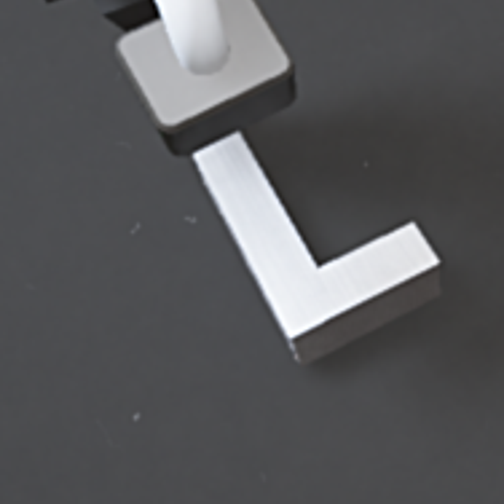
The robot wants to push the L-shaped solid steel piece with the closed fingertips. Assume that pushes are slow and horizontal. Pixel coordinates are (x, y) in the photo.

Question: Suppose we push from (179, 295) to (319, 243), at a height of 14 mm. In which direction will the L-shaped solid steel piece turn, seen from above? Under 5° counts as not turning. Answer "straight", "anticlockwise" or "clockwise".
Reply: straight

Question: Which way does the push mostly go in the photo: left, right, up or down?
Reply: right
